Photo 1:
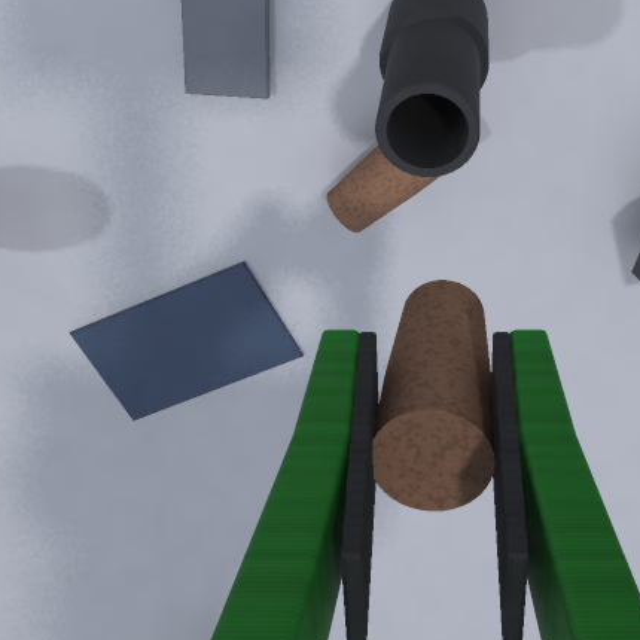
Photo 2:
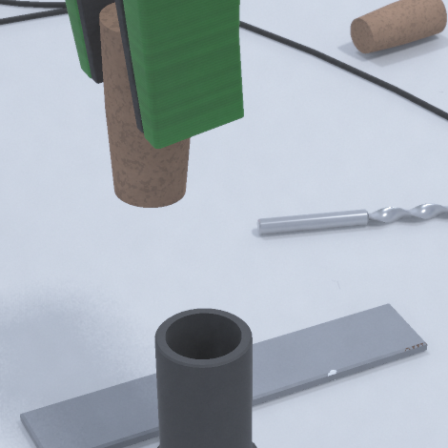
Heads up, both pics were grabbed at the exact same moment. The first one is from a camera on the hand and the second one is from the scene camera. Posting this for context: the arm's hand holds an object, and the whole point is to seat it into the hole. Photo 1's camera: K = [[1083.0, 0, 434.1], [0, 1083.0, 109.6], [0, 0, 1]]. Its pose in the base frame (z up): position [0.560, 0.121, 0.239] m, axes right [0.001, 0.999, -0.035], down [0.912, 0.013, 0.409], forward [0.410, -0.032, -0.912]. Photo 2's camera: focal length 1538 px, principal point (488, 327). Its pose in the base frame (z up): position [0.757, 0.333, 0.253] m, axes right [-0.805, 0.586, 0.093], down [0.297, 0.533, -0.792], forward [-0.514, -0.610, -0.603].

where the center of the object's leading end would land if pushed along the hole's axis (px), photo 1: (449, 189)

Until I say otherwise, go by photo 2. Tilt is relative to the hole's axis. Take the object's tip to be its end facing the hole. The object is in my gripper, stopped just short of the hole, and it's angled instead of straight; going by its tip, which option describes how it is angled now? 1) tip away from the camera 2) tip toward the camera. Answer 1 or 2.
2
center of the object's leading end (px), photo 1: (443, 315)
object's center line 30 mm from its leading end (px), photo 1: (433, 444)

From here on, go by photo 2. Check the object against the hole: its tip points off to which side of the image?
Left
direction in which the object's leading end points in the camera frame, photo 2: [-0.11, 0.81, 0.57]
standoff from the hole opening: 40.3 mm
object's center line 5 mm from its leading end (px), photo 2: (149, 165)
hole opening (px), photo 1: (427, 131)
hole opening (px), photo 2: (203, 335)
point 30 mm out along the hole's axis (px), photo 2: (200, 210)
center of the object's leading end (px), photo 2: (150, 189)

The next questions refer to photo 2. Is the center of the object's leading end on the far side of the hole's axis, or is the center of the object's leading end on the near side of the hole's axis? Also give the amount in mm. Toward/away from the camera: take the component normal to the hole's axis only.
near side, 8.9 mm

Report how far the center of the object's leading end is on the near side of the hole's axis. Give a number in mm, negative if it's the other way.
+8.9
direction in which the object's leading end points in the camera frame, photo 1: [0.05, -0.37, 0.93]
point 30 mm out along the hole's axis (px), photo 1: (419, 213)
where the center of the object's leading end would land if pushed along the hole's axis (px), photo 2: (158, 365)

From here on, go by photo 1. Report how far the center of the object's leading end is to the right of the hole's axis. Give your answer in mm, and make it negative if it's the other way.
+4.8
